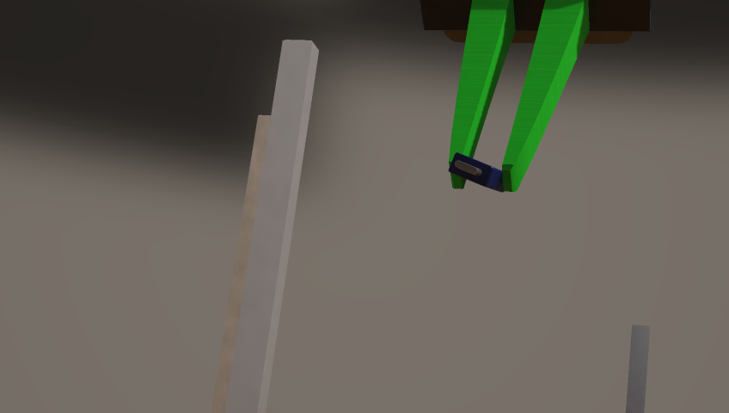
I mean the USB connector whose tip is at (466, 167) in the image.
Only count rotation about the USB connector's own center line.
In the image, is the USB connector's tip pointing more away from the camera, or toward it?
toward
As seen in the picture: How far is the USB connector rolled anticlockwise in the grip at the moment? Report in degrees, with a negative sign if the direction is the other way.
-19
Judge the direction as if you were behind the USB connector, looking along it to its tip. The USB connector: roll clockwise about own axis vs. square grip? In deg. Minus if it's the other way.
-19
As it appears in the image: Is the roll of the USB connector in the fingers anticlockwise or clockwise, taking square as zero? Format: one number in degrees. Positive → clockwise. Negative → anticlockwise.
19
